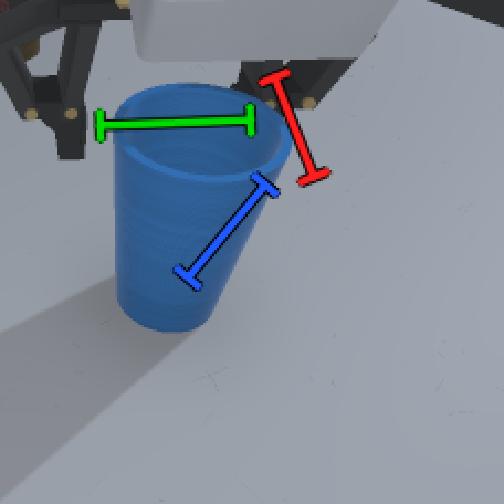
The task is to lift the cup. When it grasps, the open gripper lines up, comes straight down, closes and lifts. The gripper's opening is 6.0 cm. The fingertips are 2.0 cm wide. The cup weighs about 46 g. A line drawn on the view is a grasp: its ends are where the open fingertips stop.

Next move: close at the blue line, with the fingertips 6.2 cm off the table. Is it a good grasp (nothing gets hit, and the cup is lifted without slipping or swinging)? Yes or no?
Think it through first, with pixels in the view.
Open fingertips: [188, 277] and [265, 184]
Way in: a finger hits the cup at [288, 129].
Answer: No
